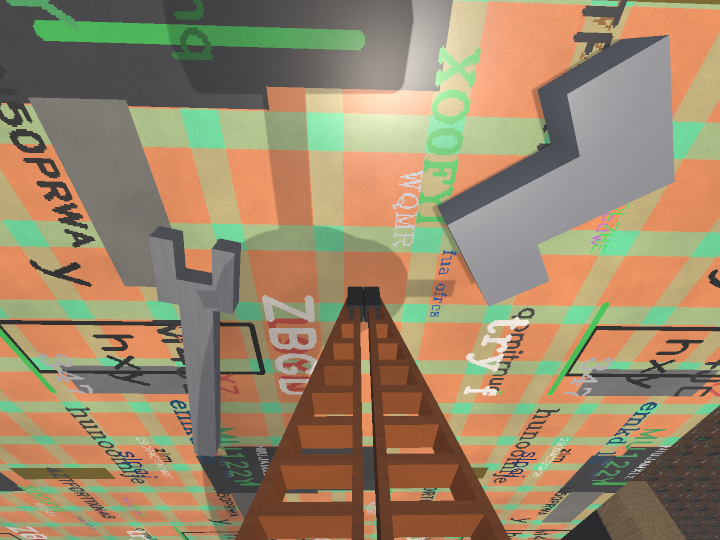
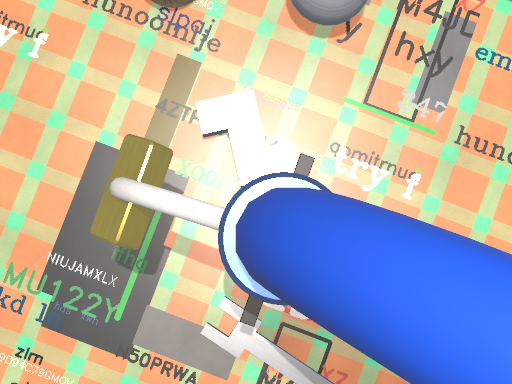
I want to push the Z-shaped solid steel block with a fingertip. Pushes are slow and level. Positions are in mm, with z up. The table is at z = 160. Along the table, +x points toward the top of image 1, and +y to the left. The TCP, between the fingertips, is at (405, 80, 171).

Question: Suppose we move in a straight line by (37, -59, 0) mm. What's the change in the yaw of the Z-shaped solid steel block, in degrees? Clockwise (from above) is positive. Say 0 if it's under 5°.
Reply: 0

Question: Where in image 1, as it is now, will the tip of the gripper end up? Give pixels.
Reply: (509, 221)
